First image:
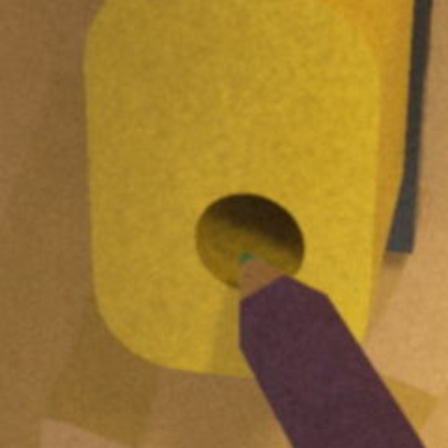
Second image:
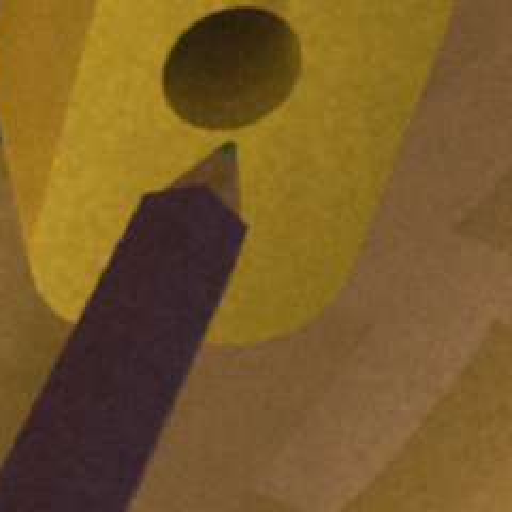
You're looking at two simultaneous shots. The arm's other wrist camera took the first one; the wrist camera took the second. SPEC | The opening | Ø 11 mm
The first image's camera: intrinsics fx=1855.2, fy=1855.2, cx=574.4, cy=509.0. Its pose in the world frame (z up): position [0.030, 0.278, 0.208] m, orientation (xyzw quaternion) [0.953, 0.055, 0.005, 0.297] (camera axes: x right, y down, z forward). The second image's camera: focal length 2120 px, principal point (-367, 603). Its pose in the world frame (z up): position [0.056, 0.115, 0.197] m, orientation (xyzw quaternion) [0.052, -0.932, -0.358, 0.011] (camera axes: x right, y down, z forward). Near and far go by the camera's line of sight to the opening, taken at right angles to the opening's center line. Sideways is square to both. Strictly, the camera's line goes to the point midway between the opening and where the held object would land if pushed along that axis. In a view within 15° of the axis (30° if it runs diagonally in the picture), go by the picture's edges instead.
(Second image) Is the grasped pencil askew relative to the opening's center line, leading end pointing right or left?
right
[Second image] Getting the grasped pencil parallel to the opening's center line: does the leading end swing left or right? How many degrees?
21° left
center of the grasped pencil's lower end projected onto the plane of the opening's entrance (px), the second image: (212, 97)
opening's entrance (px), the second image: (231, 70)
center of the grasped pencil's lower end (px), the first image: (245, 256)
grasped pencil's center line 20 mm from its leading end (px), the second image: (167, 277)
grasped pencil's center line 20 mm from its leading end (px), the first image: (300, 351)
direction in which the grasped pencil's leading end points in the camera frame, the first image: [-0.38, -0.52, 0.77]
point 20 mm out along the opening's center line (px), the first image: (212, 343)
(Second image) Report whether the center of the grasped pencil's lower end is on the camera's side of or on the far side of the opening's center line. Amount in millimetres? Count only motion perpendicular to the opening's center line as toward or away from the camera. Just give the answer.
1.6 mm to the far side
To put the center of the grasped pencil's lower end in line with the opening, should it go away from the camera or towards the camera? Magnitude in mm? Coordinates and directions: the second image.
1.6 mm towards
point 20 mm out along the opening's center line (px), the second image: (284, 202)
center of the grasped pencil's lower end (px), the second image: (230, 145)
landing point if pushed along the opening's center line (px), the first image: (258, 221)
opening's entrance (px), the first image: (249, 243)
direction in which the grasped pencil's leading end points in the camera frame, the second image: [0.41, -0.62, 0.67]
